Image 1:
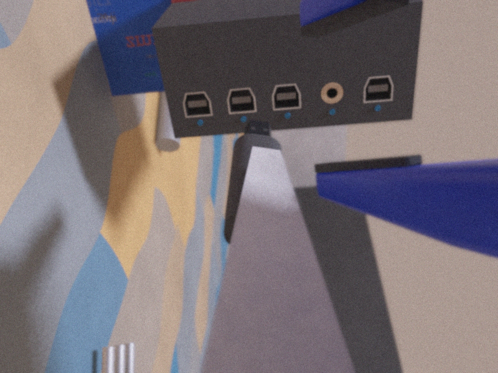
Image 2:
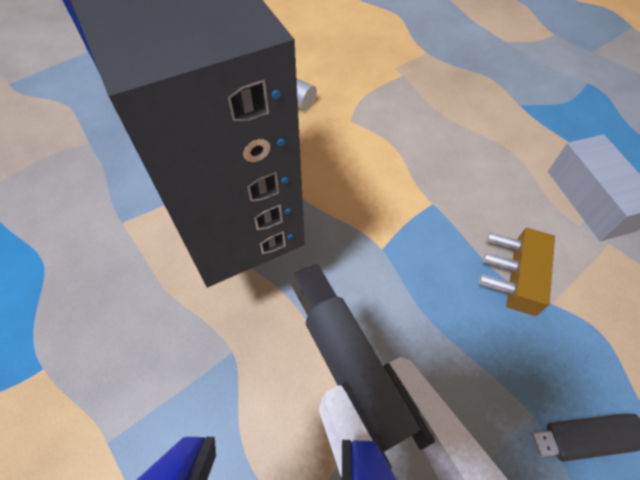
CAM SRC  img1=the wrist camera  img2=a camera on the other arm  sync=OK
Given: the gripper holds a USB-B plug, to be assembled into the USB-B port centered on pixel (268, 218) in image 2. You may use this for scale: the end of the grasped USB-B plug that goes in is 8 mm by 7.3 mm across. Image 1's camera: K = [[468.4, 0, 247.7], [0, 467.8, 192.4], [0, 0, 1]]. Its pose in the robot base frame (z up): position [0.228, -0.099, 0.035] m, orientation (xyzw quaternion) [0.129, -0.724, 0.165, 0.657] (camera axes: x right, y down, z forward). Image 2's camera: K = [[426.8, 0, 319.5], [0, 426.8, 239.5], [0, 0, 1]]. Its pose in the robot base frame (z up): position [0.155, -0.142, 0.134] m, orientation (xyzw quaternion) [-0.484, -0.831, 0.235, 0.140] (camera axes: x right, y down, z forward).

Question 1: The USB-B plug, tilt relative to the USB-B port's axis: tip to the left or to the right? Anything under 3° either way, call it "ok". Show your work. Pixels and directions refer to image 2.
Tip at x=303, y=274
30 mm back along its center line: x=357, y=370
If it were straight, that would be at x=357, y=370
The difference has a component of 0.0 px to the left
At about 4.05 px/mm, that's 0.0 / 4.05 = 0.0 mm
Its rear end leans asin(0.0 / 30) = 0° that way
Answer: ok
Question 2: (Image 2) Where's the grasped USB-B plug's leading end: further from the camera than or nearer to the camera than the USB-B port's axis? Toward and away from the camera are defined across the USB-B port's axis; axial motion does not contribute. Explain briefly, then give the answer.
Image 2: tip at x=303, y=274, USB-B port at x=268, y=218
Image 1: tip at x=257, y=131, USB-B port at x=241, y=100
Let g be the gap along the axis, d the offset away from image 2's camera, and s the offset to the right in image 2
s ≈ 0.9 mm
In image 2 it looks 18.4 mm out along the axis: 0.83 g + 0.55 d = 18.4
In image 1 it looks 5.9 mm across the axis (right is positive): -0.92 d + 0.4 s = 5.9
Solving: g = 26.2 mm, d = -6.0 mm
Answer: Nearer
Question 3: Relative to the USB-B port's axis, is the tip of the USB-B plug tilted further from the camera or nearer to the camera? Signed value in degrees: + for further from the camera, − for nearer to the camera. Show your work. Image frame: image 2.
If it were straight, the USB-B plug would be seen about 65° from end-on
It's seen about 65° from end-on
Its rear end leans 65 - 65 = 0°
Answer: 0
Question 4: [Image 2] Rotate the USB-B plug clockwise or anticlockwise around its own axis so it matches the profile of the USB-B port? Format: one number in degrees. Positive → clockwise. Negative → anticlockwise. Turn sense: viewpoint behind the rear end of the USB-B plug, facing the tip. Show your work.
Across its tip, its midline runs from x=291, y=278 to x=314, y=271
Matched to the USB-B port, that would run from x=291, y=280 to x=315, y=269
So it's rolled about 14° clockwise
Answer: -14
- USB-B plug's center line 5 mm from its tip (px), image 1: x=257, y=139
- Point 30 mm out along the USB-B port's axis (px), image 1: x=236, y=140
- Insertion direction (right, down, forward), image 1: [0.03, -0.55, 0.84]
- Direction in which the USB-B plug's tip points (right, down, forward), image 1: [0.03, -0.55, 0.84]
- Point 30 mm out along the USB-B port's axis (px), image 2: x=310, y=294
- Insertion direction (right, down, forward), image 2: [-0.46, -0.76, 0.47]
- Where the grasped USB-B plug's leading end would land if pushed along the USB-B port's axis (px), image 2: x=266, y=207
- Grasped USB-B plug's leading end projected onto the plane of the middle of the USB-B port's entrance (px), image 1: x=258, y=98
